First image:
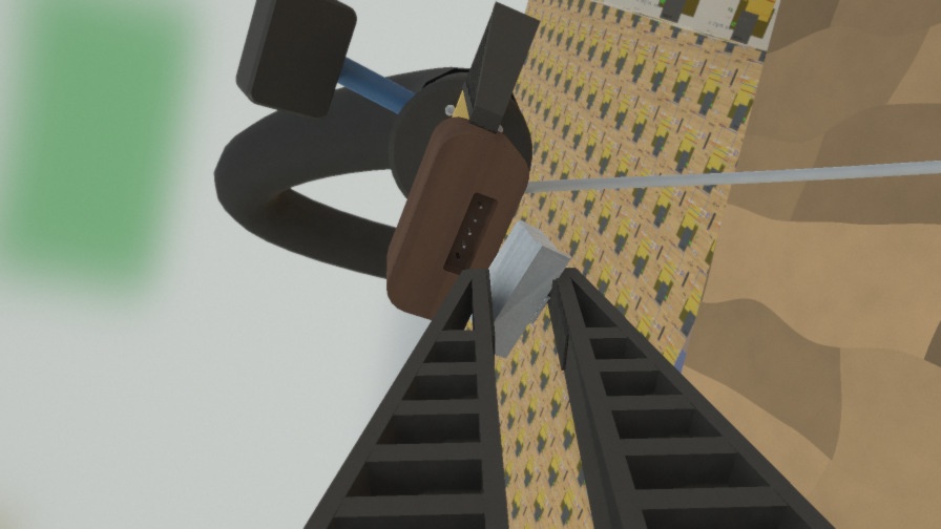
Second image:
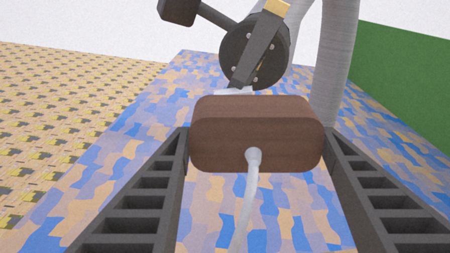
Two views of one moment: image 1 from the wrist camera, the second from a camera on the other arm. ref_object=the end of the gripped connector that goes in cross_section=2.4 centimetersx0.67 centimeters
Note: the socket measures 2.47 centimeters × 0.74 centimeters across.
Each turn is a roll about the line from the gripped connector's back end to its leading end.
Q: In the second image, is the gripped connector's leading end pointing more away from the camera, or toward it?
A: toward
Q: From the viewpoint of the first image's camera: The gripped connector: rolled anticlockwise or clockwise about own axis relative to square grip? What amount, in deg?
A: clockwise, 31°
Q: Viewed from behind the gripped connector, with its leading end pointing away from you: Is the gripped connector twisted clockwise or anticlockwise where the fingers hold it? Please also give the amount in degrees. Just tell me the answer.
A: clockwise, 31°
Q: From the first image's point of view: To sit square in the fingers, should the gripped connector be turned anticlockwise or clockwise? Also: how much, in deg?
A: anticlockwise, 31°
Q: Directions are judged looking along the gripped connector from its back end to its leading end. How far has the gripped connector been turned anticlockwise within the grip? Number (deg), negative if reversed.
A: -31
